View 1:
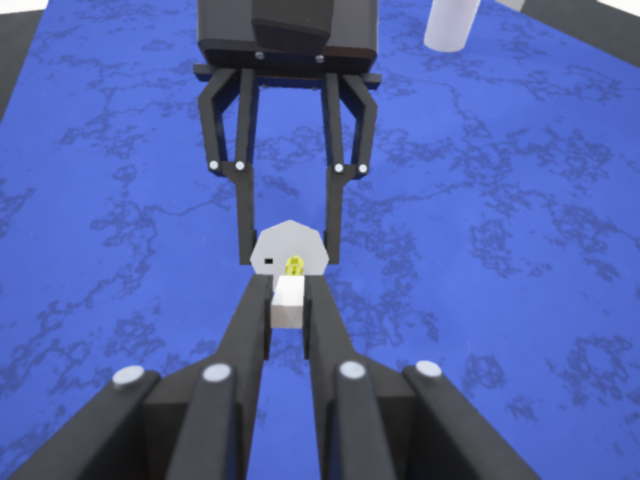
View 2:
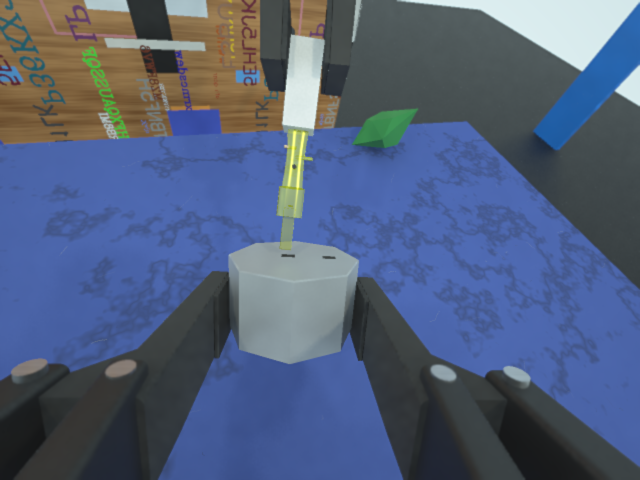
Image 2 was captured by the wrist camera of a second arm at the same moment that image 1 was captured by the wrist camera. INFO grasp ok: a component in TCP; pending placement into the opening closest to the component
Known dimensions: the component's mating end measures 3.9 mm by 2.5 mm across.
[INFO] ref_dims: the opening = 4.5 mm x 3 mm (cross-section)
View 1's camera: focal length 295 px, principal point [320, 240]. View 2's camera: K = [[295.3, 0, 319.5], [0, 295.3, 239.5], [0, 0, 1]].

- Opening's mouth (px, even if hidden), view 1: [294, 261]
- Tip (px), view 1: [296, 257]
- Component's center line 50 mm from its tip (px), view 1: [290, 292]
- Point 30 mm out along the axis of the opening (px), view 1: [294, 268]
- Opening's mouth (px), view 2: [288, 255]
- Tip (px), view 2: [285, 249]
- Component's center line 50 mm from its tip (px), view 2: [301, 105]
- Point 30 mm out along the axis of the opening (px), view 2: [291, 171]
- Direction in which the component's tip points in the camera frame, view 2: [-0.12, 0.99, 0.05]
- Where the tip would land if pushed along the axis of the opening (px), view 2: [284, 257]
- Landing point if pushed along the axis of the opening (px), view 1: [296, 256]
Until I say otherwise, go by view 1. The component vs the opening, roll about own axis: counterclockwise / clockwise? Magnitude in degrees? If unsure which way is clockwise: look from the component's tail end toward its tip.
Can't tell exactly from this view: probably between 31.0° clockwise and 5.0° counterclockwise. A closer look or another angle would help.
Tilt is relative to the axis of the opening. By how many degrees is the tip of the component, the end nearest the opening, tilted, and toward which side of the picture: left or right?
3.6° to the right
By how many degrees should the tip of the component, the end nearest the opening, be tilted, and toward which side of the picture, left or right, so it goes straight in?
3.6° to the left
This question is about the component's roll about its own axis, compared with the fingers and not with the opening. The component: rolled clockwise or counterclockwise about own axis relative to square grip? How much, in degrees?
Hard to tell from this view: probably between 30.0° clockwise and 6.0° counterclockwise. I'd look again from closer, or from another side.
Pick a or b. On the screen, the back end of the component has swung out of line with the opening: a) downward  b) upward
a
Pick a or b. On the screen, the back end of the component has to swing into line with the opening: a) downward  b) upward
b
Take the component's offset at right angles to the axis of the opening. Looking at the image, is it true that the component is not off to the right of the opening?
No
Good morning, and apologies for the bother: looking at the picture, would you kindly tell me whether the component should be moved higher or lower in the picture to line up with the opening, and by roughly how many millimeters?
Lower, by 3 mm
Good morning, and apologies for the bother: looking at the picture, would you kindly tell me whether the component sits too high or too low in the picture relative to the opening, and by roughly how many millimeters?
Too high, by 3 mm
